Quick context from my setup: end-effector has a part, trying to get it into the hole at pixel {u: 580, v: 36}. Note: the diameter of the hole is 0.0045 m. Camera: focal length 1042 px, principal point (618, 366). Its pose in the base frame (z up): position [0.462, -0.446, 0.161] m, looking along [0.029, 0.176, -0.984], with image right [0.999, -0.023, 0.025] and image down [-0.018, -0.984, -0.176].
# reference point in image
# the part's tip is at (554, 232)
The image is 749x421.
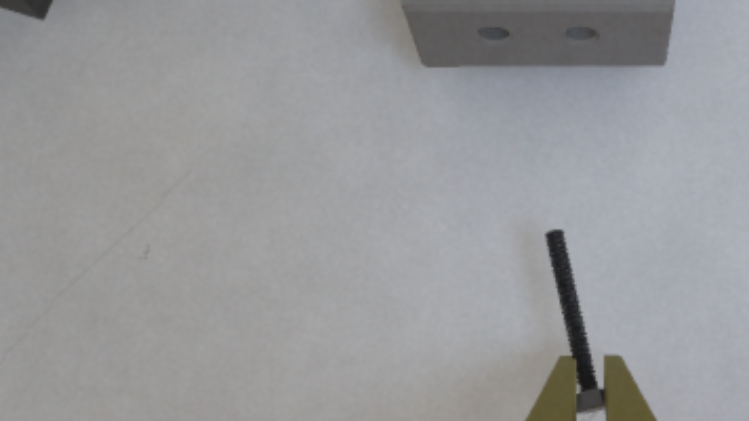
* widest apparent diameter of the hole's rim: 30 px
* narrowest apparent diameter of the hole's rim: 15 px
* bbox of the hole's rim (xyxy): [565, 28, 595, 43]
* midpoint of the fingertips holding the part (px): (590, 366)
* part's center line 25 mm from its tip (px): (591, 398)
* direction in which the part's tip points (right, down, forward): [-0.22, -0.96, 0.16]

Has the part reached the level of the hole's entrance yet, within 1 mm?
no
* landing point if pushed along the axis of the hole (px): (553, 49)

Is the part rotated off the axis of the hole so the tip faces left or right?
left

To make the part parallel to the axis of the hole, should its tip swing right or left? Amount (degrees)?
right, 12°

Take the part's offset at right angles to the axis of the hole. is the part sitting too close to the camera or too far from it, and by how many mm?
too far from the camera, 4.1 mm

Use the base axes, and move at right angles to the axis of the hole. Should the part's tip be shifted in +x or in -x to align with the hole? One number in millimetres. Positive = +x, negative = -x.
+4.1

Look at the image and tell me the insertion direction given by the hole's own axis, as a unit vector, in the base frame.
[0.01, 1.00, 0.00]

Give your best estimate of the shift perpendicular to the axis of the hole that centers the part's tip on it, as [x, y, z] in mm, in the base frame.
[4.1, 0.0, 4.0]

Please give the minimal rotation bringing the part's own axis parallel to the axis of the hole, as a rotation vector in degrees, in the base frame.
[0, 0, -12]
